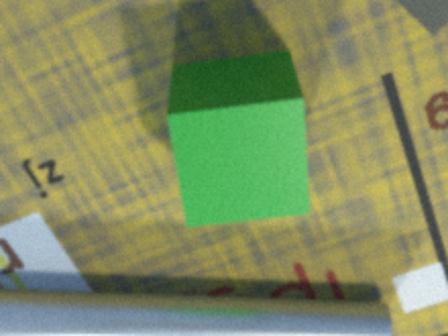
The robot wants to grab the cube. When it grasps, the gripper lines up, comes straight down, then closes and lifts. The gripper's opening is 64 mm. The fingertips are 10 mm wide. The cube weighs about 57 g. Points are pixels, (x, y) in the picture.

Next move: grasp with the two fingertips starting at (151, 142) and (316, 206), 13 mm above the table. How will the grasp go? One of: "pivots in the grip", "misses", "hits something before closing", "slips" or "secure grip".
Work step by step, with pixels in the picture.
Way in: clear.
The fingers overlap it by 26 mm from their tips.
They meet a corner or a slope.
That's too steep for friction to hold.
Answer: slips
